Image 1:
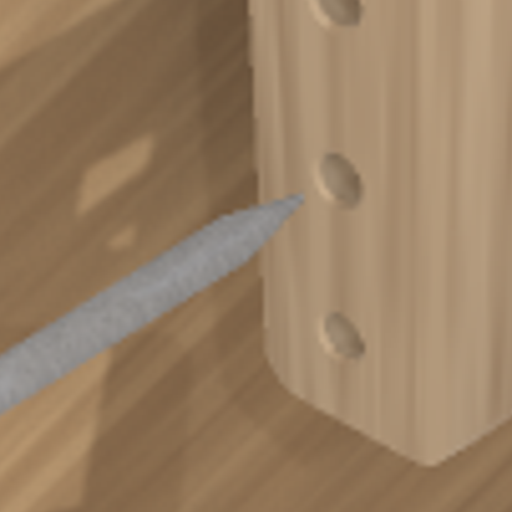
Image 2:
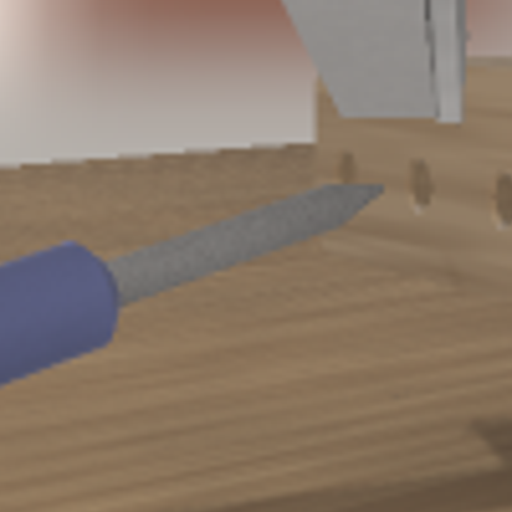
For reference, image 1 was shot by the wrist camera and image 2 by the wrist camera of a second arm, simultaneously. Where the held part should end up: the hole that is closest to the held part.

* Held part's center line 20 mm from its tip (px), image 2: (233, 241)
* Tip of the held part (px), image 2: (382, 188)
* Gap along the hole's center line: 4 mm
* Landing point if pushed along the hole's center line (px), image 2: (415, 186)
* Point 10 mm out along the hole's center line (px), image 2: (334, 190)
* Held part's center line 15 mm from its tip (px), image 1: (158, 286)
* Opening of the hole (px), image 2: (418, 185)
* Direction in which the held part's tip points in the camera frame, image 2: [0.70, -0.27, 0.66]
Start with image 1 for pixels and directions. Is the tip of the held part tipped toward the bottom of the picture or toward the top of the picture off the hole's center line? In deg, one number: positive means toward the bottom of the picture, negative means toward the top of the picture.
0
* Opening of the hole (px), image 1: (337, 181)
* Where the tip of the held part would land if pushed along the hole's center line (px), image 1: (336, 175)
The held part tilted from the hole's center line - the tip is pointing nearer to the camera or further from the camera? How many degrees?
Nearer, 17°
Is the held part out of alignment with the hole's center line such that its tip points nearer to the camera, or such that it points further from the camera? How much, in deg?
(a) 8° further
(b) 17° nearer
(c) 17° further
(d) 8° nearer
b
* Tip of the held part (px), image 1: (302, 196)
